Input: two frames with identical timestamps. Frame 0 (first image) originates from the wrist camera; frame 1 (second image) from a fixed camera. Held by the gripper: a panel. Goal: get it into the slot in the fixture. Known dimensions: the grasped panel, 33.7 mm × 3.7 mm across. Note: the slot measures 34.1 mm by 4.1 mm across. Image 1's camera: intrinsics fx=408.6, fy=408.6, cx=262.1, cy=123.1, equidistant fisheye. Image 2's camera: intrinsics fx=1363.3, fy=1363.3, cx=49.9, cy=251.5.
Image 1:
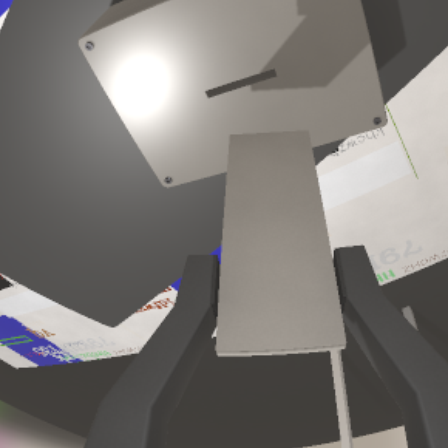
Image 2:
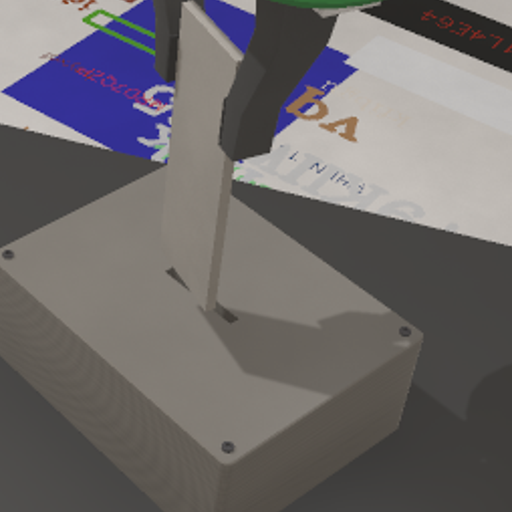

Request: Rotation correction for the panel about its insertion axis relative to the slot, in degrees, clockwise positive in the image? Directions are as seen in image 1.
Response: -16

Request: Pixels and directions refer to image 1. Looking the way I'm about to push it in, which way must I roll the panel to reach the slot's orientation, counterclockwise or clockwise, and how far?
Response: Counterclockwise, 16°.

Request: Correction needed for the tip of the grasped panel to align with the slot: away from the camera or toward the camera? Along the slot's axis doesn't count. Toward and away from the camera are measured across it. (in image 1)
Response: toward

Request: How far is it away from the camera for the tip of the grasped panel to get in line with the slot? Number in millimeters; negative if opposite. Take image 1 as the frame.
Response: -13.1

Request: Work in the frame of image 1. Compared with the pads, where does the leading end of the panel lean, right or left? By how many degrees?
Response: 0°

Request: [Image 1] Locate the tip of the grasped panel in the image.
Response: (269, 135)

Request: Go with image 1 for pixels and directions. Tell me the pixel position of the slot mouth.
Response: (240, 83)

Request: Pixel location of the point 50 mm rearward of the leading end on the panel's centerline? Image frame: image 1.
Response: (274, 222)

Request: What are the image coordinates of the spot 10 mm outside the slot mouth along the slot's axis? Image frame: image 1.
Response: (239, 94)

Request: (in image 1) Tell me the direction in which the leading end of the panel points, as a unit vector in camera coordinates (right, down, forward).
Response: [-0.02, -0.55, 0.83]

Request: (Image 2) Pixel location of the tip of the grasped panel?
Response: (186, 278)

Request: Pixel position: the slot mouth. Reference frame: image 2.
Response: (201, 294)

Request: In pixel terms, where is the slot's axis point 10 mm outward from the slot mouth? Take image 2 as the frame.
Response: (203, 274)

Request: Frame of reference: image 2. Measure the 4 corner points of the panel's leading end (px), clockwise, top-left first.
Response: (159, 248), (169, 245), (215, 309), (205, 312)

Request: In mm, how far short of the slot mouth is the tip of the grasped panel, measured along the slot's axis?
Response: 22.8 mm

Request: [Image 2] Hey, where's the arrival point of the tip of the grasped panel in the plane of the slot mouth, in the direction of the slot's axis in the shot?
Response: (181, 326)

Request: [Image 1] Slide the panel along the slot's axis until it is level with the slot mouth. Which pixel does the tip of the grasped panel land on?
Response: (267, 107)
